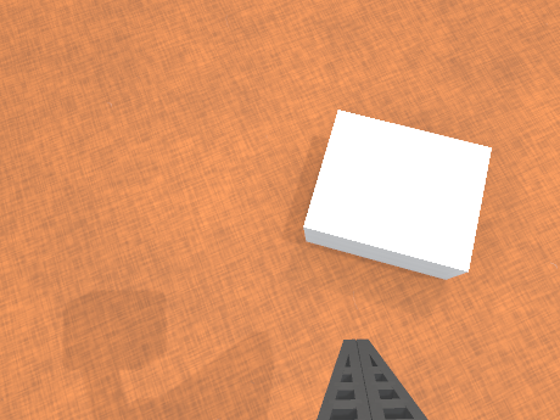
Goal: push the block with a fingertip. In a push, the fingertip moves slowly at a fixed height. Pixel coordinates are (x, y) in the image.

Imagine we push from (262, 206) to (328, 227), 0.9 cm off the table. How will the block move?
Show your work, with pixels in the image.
In the image, it goes mostly right.
The center of mass is at (393, 197). Projected to the push's height, it's at (390, 201).
The push's line passes below the center of mass.
Pushing right, below the center of mass, turns it counterclockwise.
Answer: It slides, and turns counterclockwise by about 15° (seen from above).
